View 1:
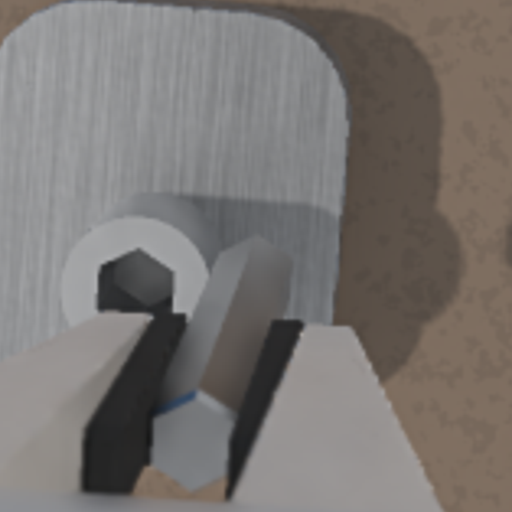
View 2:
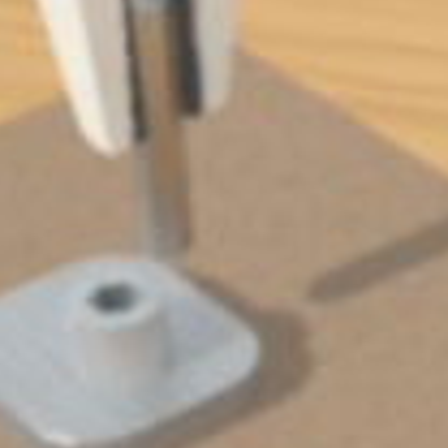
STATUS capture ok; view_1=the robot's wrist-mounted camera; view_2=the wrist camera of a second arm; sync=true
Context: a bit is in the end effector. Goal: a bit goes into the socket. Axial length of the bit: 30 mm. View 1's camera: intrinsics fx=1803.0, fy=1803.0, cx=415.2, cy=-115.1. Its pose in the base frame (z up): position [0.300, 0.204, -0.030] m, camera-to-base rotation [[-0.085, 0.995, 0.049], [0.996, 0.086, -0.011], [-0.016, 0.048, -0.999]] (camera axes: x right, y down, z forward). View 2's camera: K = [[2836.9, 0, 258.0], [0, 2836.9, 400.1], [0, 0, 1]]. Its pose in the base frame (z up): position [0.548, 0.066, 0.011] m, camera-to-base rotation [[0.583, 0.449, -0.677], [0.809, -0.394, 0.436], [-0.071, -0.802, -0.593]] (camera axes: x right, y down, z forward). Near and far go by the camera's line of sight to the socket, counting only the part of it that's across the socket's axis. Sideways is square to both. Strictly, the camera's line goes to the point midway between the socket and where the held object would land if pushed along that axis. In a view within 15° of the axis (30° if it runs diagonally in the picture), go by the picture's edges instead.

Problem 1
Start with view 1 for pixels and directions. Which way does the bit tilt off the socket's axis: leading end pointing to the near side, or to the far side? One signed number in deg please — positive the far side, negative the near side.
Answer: -1
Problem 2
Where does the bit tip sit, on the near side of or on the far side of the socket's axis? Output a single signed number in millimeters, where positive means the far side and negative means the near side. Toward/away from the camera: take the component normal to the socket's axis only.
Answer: -5.3
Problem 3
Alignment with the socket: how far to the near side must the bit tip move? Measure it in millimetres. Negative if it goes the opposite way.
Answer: -5.3
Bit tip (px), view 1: (255,274)
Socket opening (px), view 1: (135,291)
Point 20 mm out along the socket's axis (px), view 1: (76,384)
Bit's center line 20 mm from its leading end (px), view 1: (218,375)
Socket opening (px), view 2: (114,298)
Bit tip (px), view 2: (167,248)
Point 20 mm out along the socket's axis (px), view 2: (94,131)
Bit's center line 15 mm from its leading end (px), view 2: (156,126)
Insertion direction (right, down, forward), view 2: [0.07, 0.80, 0.59]
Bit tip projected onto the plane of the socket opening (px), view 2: (168,258)
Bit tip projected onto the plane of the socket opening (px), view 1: (257,268)
